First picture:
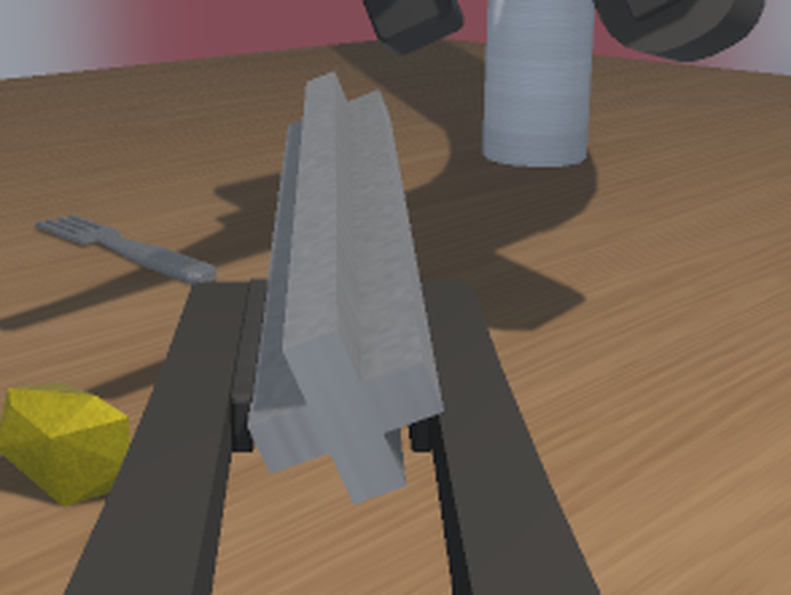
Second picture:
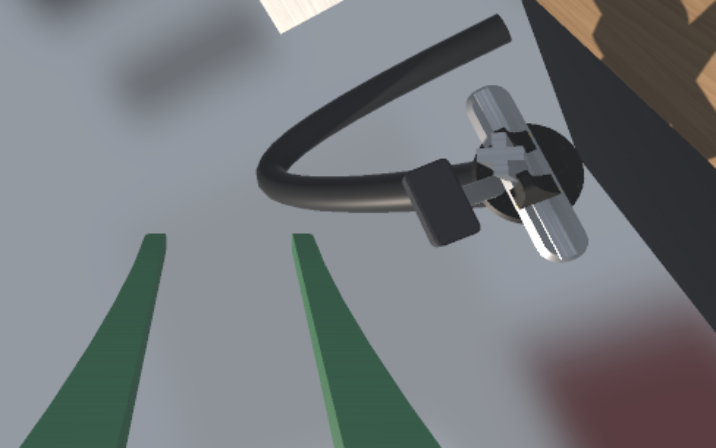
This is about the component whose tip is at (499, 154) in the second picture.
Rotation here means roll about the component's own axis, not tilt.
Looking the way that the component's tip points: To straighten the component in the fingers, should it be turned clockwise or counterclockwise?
Clockwise
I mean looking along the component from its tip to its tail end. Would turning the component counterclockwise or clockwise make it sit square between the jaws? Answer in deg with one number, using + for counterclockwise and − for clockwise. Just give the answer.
22
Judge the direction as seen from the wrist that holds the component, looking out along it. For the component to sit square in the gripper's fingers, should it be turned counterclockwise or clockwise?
Clockwise
